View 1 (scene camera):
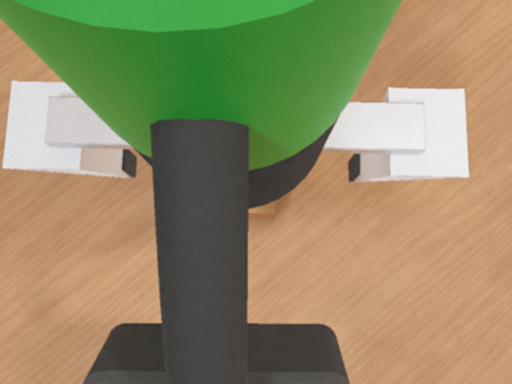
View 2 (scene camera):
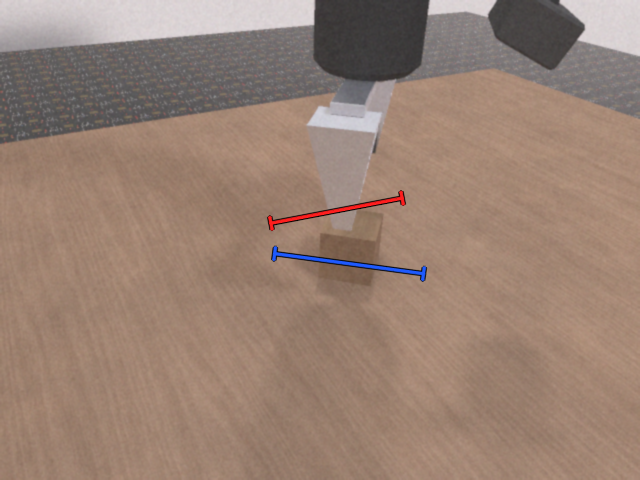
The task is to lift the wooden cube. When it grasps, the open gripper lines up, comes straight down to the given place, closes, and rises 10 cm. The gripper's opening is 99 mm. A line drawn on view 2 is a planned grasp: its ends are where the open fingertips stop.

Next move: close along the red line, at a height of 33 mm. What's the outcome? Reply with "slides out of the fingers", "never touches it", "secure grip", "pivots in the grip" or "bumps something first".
slides out of the fingers

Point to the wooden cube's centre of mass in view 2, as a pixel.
[351, 245]
